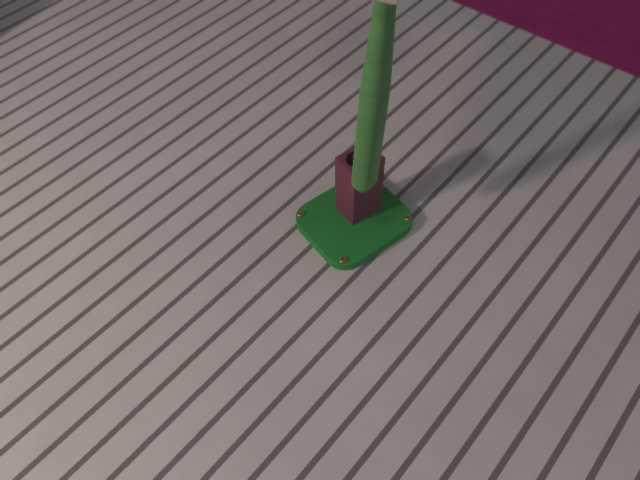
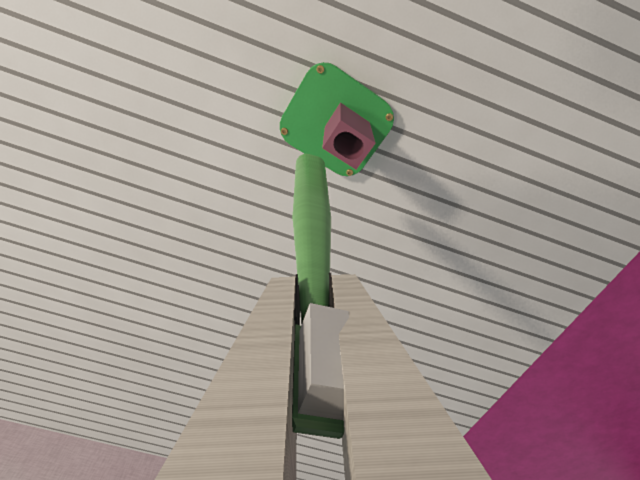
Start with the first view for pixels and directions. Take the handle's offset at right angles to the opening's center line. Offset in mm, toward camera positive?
20 mm
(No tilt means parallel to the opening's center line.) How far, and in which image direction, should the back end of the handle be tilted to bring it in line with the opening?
3° to the left
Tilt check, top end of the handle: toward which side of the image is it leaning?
Right
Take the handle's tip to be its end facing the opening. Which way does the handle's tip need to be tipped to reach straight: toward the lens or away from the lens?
Away from the lens, by 4°.
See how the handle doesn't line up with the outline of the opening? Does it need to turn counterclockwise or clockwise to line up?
clockwise
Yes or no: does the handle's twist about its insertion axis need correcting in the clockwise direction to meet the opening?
Yes
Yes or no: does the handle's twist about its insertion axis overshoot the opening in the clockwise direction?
No
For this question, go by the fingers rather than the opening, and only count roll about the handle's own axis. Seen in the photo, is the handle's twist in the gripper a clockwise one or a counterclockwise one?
It's a clockwise twist.
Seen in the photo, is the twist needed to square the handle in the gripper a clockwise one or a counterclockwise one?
It's a counterclockwise twist.
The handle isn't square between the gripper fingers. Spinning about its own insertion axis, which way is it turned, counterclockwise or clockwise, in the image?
clockwise
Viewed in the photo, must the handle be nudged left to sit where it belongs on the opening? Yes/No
Yes
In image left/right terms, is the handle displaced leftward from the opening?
No
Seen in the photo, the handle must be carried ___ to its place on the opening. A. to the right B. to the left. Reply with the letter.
B
